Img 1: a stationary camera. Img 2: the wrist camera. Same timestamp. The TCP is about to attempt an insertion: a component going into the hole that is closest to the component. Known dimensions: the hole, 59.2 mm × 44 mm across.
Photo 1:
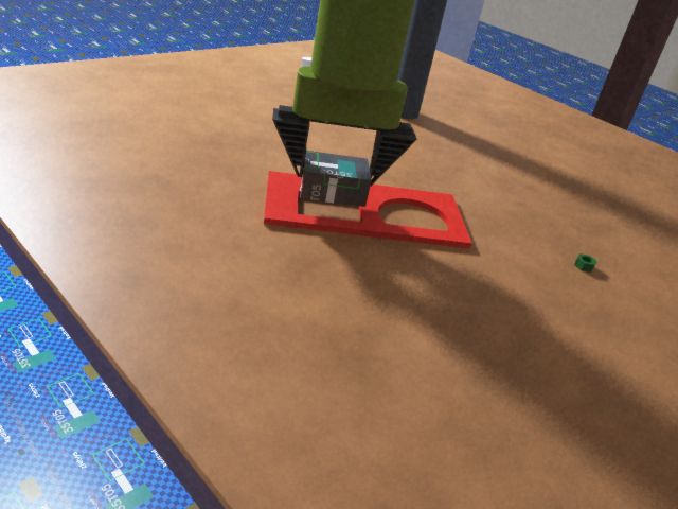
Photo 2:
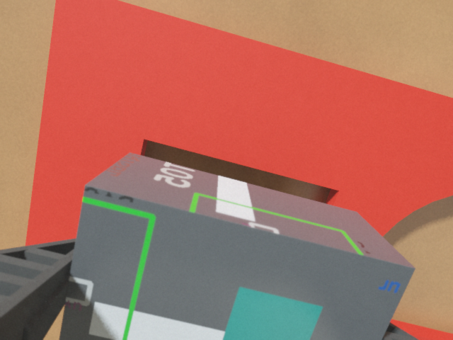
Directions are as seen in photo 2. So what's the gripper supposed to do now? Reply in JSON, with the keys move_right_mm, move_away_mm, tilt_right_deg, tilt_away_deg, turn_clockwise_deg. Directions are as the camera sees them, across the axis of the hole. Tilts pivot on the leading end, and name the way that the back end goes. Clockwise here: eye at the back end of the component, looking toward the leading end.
{"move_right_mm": 0.1, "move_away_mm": -0.2, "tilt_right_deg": 0, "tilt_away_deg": 0, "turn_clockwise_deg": 0}

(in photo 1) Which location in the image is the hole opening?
(329, 205)

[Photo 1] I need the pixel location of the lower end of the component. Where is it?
(332, 191)

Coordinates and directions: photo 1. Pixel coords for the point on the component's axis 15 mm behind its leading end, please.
(335, 176)

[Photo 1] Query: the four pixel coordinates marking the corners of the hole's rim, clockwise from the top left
(298, 190), (359, 198), (362, 222), (297, 214)

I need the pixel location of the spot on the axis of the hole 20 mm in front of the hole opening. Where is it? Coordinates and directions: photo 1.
(333, 186)

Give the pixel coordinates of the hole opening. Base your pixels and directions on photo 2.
(223, 232)

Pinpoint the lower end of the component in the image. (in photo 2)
(223, 258)

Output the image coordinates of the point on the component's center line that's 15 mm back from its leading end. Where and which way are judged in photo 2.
(223, 292)

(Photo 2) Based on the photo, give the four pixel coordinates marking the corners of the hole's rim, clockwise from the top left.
(143, 138), (339, 190), (292, 312), (116, 271)

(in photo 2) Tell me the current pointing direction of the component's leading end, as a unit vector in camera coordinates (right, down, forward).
[0.00, -0.26, 0.96]

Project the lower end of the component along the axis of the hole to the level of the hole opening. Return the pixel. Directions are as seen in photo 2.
(223, 233)

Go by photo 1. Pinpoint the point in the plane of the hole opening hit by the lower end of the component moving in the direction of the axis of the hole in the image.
(329, 206)
